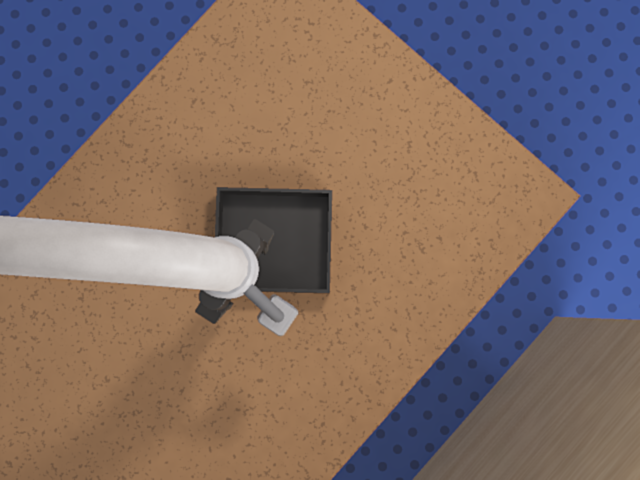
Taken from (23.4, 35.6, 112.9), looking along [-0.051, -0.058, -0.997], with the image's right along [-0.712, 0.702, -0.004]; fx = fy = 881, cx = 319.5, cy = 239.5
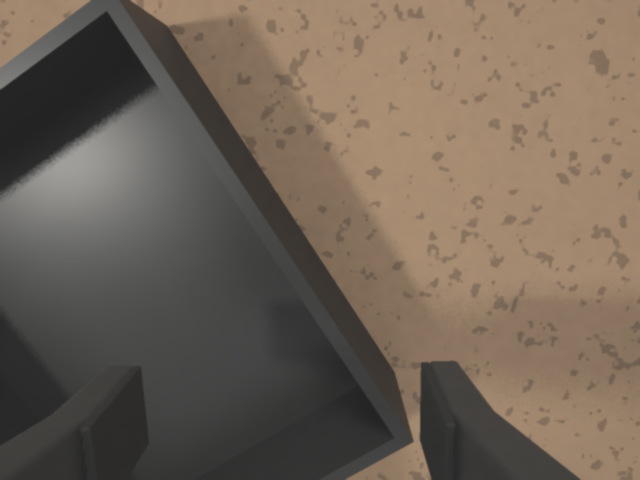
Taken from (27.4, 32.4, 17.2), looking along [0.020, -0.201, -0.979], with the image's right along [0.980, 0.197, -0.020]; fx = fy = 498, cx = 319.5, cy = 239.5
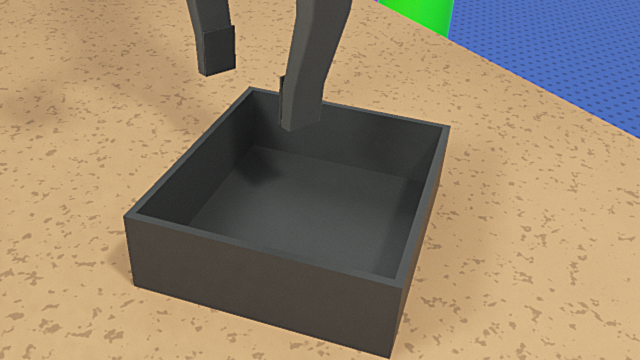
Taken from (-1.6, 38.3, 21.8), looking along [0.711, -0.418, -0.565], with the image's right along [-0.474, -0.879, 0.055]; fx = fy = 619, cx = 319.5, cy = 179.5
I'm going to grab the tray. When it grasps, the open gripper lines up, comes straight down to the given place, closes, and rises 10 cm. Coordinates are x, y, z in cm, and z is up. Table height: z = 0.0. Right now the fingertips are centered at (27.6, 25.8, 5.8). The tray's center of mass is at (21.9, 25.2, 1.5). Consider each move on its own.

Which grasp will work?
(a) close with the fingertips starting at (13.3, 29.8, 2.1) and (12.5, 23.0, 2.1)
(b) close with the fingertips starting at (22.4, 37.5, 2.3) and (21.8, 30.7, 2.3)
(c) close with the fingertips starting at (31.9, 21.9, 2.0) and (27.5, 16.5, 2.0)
(b)

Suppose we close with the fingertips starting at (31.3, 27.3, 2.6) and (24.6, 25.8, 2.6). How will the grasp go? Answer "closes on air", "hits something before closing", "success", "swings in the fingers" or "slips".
success

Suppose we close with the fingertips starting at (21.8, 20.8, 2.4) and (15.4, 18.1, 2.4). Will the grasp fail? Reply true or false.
false
